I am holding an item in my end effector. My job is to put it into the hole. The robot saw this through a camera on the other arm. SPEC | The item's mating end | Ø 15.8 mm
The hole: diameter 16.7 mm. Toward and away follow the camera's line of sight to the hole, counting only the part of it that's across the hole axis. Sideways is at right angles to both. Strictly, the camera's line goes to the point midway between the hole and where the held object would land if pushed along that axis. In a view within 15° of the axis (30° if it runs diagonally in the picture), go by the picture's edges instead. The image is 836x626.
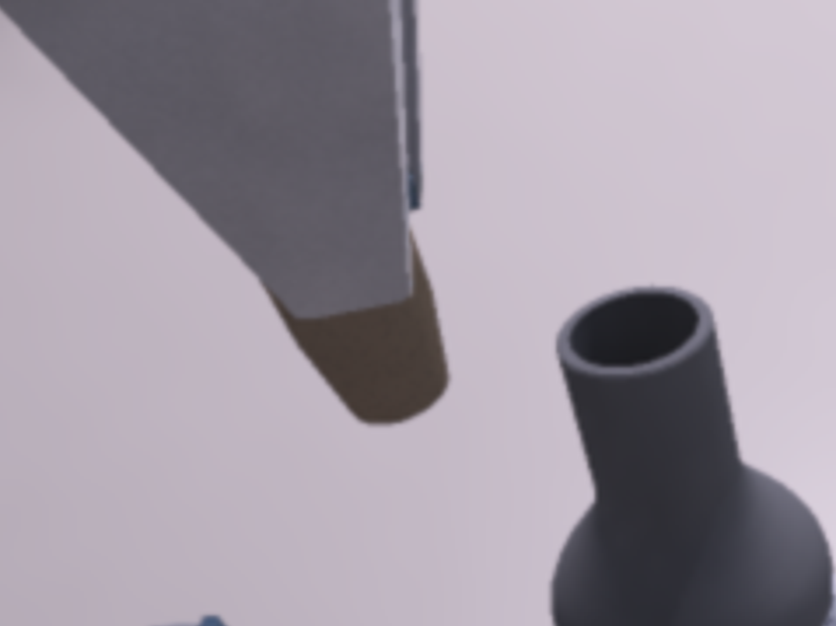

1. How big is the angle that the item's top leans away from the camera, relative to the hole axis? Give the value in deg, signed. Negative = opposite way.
-4
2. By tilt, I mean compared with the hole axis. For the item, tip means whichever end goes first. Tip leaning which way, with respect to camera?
Away from the camera.
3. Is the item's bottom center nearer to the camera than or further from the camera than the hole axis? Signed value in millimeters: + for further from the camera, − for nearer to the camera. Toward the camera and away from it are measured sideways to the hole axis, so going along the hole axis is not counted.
-3.0
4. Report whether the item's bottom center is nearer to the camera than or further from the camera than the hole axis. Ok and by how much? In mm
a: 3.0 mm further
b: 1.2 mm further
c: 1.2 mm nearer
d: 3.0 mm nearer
d
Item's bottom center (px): (399, 390)
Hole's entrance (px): (634, 328)
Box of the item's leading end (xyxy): [349, 356, 449, 425]
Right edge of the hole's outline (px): (697, 310)
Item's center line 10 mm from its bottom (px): (370, 326)
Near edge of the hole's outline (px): (649, 362)
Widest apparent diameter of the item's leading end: 105 px
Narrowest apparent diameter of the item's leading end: 60 px
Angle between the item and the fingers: 5°
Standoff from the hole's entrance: 2.8 mm
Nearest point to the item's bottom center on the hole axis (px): (630, 310)
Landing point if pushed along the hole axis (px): (406, 408)
